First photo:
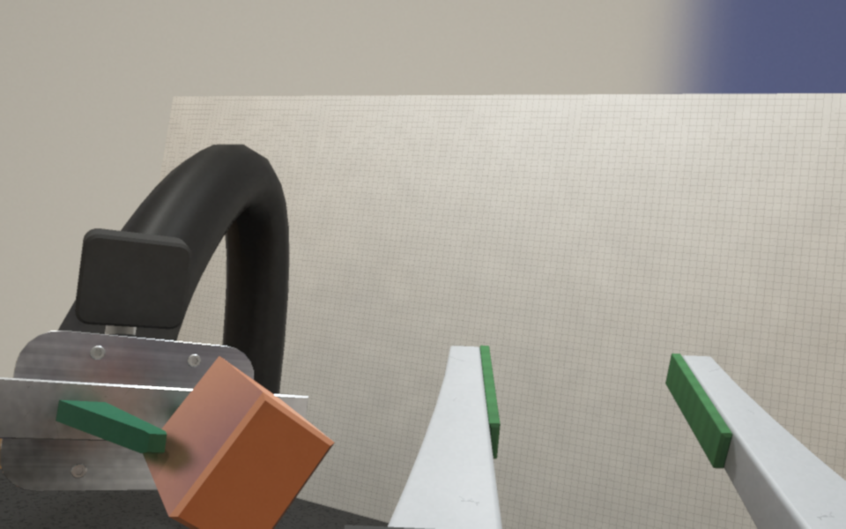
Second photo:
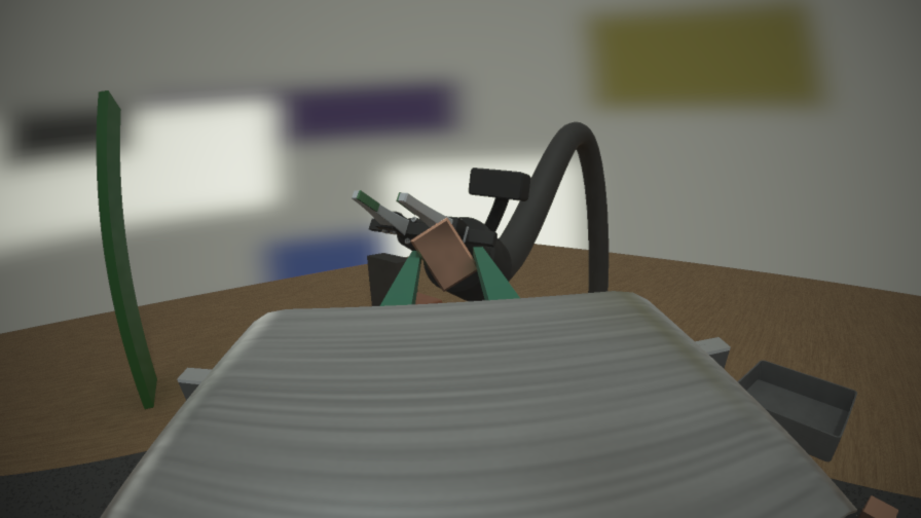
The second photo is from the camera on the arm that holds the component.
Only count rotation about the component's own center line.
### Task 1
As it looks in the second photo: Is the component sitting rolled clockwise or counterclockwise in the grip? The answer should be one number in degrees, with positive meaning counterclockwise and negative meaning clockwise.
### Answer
29.4
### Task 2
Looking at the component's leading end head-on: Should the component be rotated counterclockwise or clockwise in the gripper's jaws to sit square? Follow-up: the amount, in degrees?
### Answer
counterclockwise, 29.4°
